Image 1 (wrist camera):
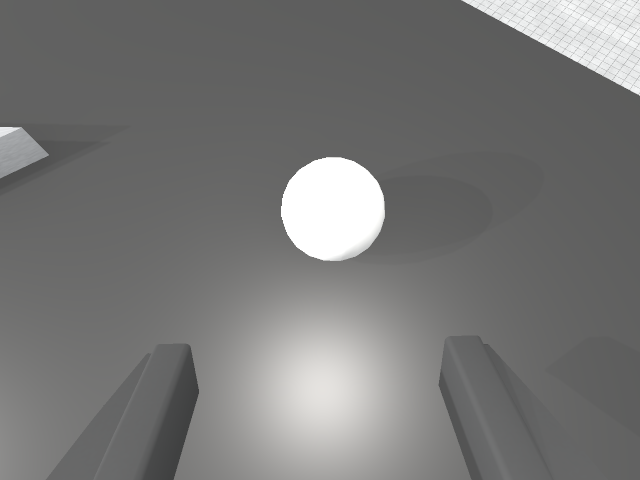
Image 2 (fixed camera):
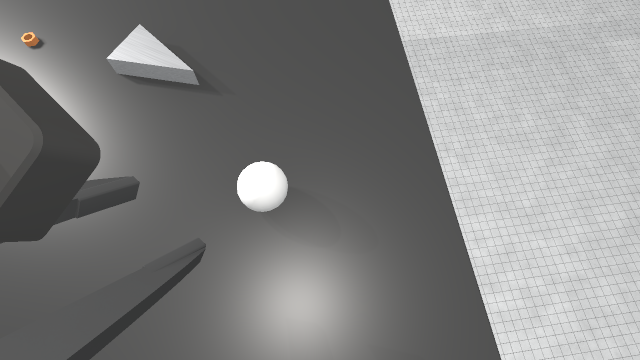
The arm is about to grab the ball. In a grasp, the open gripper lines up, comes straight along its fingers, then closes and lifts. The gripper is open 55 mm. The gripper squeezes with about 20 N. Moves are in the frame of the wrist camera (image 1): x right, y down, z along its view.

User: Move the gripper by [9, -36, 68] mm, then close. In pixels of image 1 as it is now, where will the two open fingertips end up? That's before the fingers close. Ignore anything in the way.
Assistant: [269, 221] and [415, 218]

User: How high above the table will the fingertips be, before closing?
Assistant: 33 mm

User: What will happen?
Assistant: It slips out as the fingers close.
